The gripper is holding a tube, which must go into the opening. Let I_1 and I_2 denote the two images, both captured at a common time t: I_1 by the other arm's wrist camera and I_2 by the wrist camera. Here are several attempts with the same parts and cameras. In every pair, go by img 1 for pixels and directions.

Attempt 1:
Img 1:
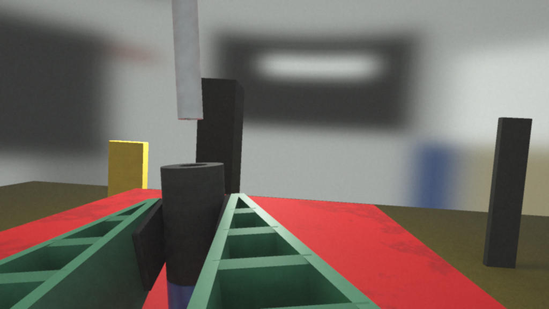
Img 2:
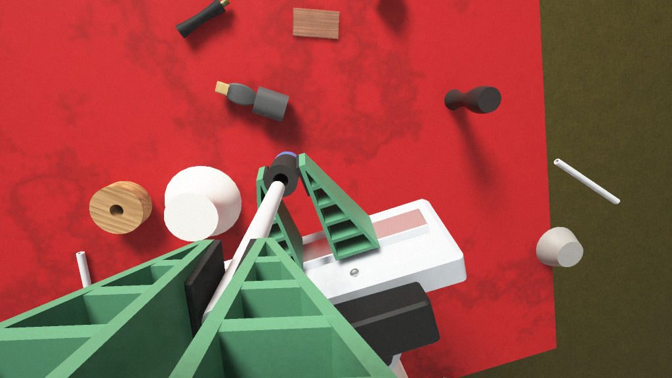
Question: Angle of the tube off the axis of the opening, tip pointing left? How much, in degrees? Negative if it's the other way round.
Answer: 0

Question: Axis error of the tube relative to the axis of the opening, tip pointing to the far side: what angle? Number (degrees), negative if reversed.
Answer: 0

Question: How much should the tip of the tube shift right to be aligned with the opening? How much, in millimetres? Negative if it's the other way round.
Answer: 0.0
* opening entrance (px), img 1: (192, 165)
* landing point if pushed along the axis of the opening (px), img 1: (192, 165)
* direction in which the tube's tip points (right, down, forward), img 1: [0.03, 1.00, 0.05]

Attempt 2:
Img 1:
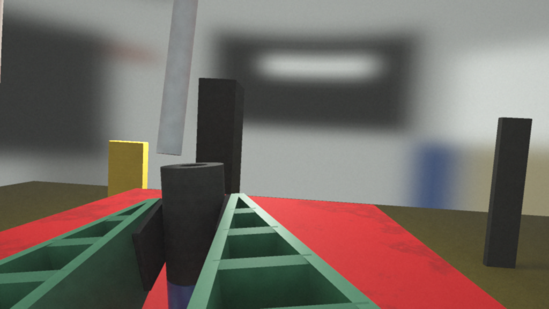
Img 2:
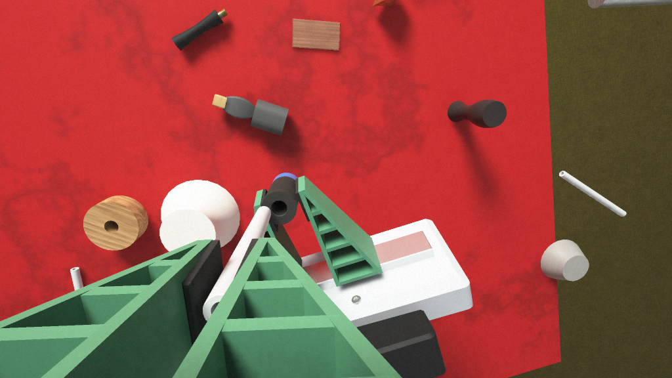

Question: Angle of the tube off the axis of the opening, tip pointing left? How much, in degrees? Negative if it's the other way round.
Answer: 9

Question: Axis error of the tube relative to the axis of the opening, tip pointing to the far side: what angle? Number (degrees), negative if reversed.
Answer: -5

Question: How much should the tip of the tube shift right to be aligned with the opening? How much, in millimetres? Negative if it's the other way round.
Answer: 5.6
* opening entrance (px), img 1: (192, 165)
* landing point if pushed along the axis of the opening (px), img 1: (169, 165)
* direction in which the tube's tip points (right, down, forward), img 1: [-0.09, 0.99, -0.07]

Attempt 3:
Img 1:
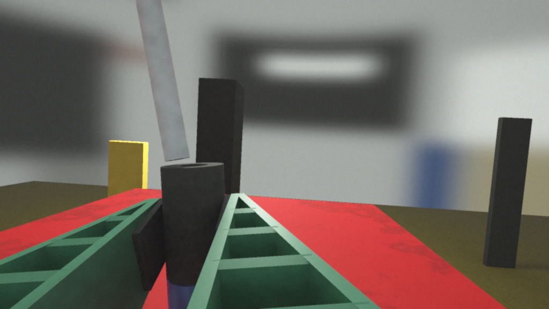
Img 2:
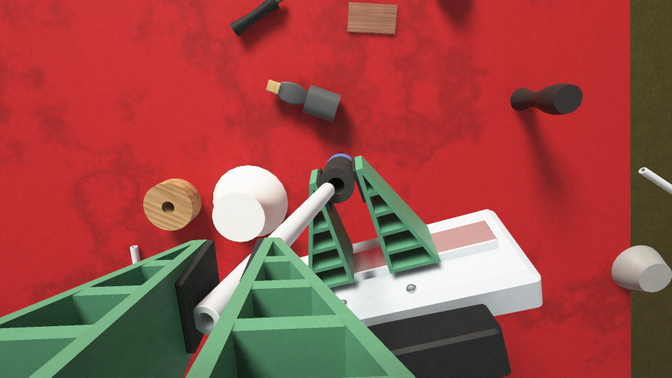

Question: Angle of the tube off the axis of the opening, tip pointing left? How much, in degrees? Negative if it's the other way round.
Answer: -7

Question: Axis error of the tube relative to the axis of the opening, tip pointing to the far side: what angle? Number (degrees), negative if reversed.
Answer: -5

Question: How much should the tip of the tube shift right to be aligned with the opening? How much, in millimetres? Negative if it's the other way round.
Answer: 3.5
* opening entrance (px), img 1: (192, 165)
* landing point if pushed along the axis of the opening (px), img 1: (178, 165)
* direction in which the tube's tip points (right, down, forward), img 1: [0.18, 0.98, 0.01]

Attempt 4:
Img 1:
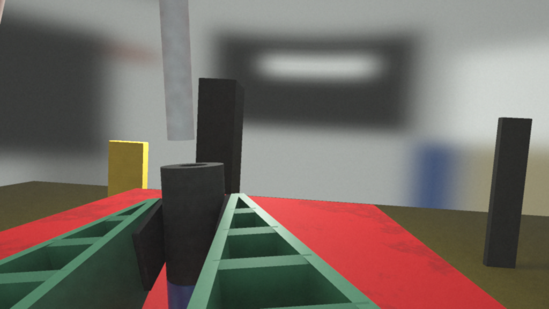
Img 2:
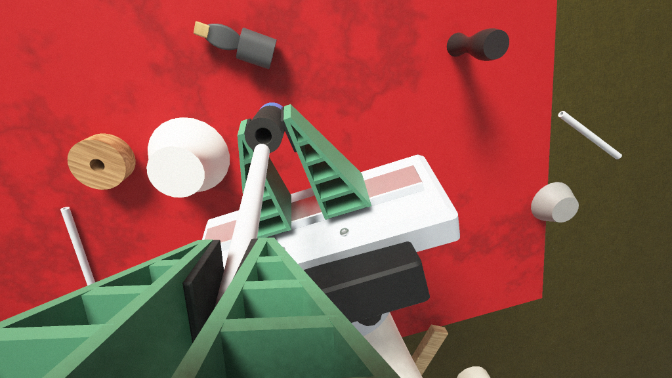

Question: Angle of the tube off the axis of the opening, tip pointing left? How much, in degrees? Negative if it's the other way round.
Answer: 0

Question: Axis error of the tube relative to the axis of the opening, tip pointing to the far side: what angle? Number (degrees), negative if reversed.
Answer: 6

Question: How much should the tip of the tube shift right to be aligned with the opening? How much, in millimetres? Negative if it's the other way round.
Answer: 2.4
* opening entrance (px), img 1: (192, 165)
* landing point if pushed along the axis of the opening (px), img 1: (182, 166)
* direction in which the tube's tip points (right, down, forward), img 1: [0.00, 0.99, 0.16]
